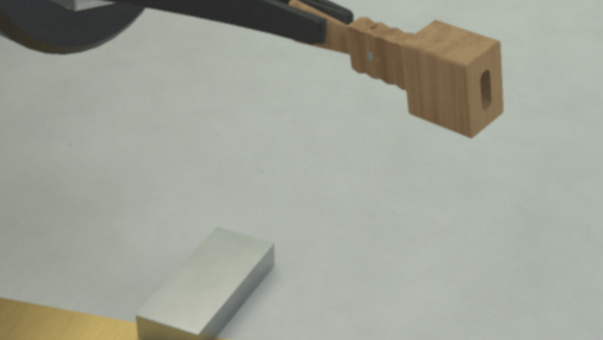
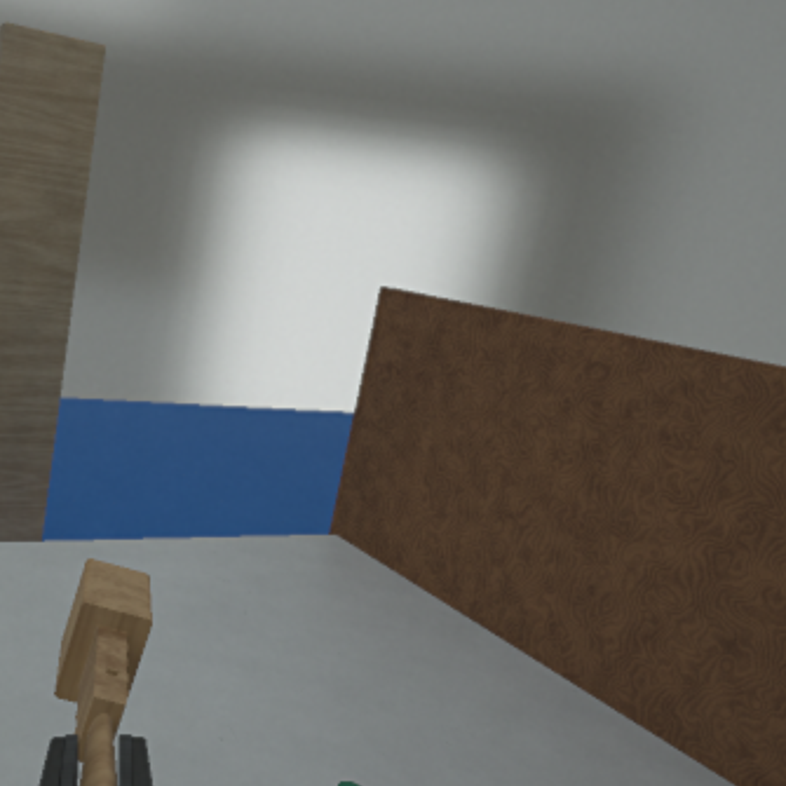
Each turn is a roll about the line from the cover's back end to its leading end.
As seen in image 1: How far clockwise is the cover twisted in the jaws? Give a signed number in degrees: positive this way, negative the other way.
-16
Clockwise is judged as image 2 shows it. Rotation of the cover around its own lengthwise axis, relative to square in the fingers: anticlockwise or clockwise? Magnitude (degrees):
16° clockwise
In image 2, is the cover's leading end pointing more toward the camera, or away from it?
Away
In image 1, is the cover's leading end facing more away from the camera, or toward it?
Toward
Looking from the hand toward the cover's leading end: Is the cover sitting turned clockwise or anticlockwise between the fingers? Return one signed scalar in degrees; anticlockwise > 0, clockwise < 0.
-16
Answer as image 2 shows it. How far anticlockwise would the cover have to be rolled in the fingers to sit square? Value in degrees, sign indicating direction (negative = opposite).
+16
